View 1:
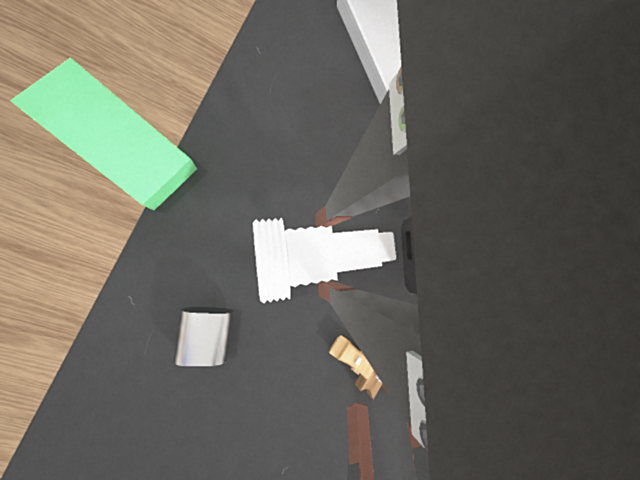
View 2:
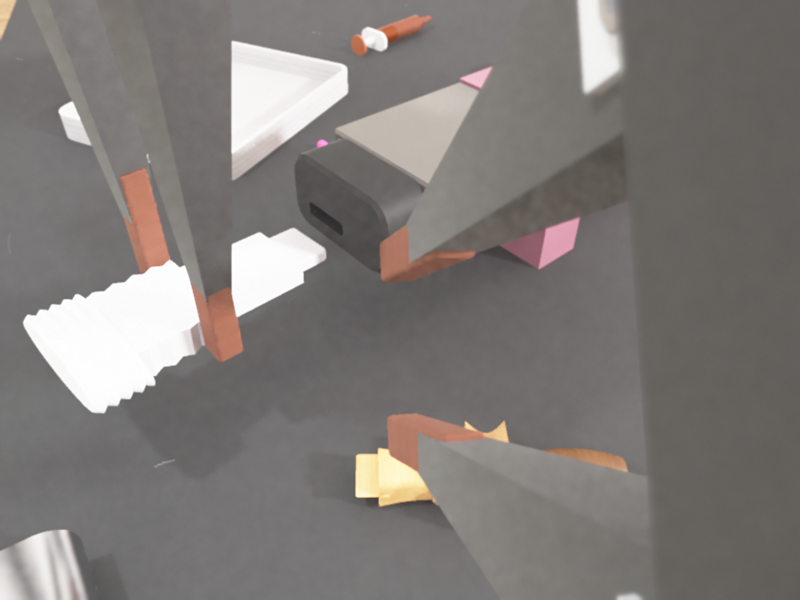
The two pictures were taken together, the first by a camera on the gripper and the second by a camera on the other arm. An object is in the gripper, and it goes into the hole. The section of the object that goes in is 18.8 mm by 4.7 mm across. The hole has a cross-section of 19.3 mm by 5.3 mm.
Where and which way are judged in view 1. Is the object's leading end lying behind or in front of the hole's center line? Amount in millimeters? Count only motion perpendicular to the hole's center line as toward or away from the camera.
behind, 7.5 mm
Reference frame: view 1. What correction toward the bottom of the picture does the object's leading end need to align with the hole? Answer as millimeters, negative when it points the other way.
0.3
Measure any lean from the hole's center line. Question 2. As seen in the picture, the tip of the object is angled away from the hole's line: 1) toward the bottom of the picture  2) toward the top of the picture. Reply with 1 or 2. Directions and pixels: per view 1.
2
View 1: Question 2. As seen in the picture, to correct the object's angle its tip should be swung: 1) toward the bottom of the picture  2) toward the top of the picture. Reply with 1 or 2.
1
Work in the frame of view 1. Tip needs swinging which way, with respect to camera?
Toward the camera.
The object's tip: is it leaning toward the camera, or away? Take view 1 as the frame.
away
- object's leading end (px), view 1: [392, 245]
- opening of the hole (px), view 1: [408, 245]
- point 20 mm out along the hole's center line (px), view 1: [380, 246]
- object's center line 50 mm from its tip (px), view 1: [321, 254]
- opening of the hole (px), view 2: [325, 218]
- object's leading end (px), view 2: [309, 243]
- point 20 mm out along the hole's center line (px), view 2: [277, 240]
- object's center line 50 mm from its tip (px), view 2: [182, 304]
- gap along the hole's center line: 7.3 mm
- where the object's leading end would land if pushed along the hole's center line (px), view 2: [326, 235]
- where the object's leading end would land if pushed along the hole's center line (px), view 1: [402, 245]
